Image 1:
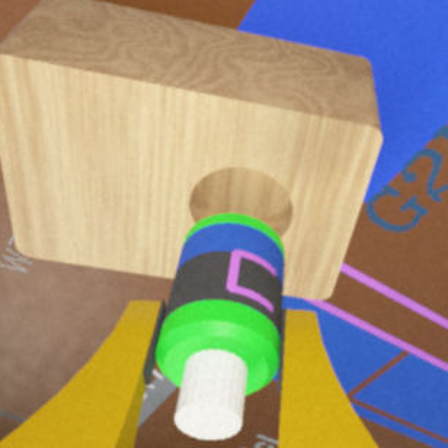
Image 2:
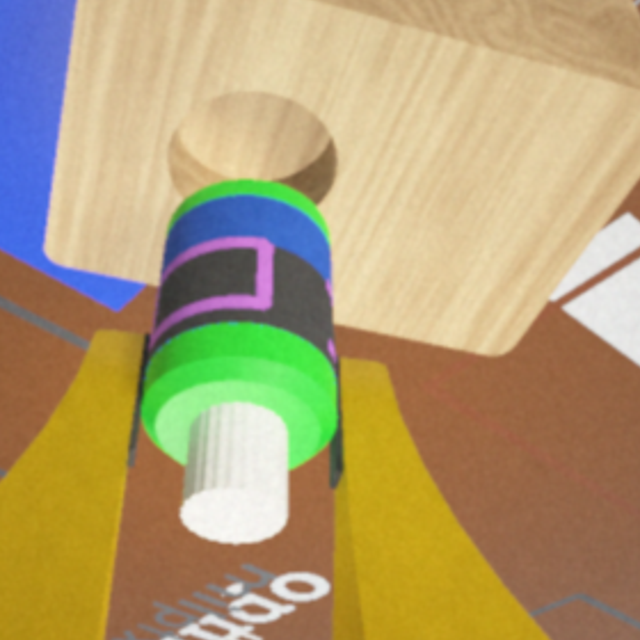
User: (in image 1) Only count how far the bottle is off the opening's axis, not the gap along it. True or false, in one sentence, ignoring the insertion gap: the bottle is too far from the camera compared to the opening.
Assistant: False, it is not too far from the camera.
